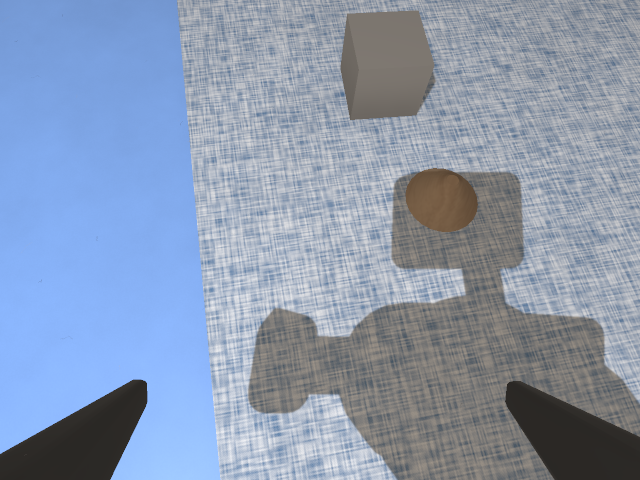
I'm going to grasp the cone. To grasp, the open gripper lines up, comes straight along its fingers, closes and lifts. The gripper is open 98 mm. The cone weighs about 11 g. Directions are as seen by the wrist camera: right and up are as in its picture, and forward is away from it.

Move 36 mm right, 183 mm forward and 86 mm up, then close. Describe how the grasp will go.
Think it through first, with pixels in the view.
Open fingertips: (303, 170) and (451, 174)
Their height above the table: 14 mm
Way in: a finger hits the cone at (458, 180).
Answer: A finger hits the cone on the way in.

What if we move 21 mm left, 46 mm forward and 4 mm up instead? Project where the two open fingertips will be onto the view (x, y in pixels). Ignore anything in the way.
(134, 340) and (400, 342)

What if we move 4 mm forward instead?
(152, 387) and (500, 388)
